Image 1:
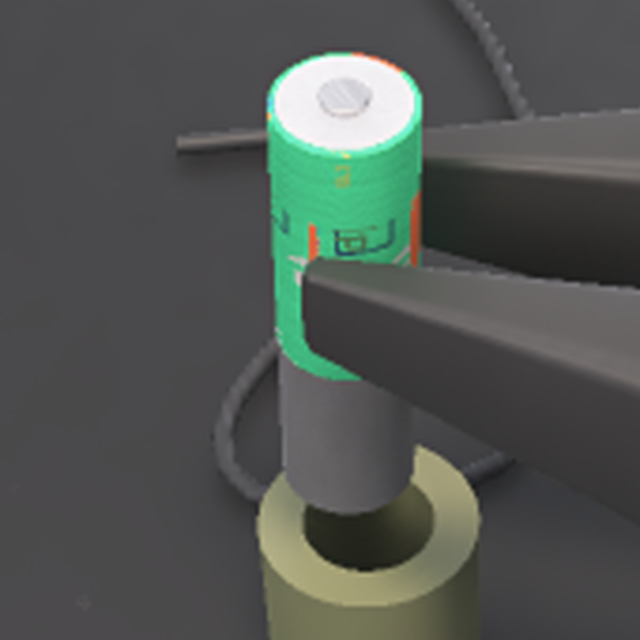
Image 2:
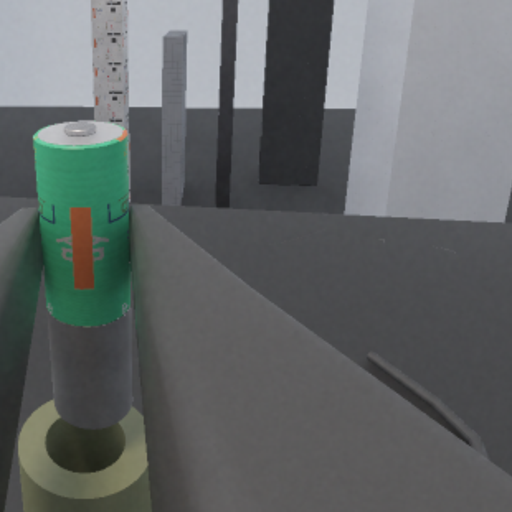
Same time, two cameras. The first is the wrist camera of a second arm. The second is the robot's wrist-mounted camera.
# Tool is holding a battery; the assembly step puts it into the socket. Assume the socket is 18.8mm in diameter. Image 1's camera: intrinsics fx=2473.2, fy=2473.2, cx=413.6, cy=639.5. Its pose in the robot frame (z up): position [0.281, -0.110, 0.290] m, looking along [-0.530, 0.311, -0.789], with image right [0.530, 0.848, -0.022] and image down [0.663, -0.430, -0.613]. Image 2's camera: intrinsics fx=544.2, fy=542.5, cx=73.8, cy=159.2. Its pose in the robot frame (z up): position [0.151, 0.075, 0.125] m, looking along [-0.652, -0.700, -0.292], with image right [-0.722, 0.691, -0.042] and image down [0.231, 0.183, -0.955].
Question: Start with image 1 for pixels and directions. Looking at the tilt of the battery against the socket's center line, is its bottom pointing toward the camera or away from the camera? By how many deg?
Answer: away, 1°
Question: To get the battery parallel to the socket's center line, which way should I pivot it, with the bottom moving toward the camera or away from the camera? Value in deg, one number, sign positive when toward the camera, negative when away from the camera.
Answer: +1
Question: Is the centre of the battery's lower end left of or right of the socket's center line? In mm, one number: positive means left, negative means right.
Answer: +2.3
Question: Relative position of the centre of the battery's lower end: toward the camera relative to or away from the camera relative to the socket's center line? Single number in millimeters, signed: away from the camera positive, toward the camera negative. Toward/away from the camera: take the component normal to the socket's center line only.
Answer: +2.9
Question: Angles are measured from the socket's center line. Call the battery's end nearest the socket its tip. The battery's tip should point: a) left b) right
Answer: b
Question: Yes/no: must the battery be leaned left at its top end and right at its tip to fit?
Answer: yes
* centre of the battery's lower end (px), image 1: (348, 465)
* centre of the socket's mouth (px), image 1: (368, 520)
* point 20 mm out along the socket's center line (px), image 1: (363, 423)
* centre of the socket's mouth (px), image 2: (85, 439)
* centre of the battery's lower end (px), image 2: (93, 399)
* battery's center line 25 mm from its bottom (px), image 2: (88, 308)
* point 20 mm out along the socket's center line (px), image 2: (81, 366)
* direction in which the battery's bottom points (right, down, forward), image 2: [0.05, 0.94, 0.33]
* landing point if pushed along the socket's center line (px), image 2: (94, 429)
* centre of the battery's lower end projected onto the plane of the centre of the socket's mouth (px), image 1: (351, 505)
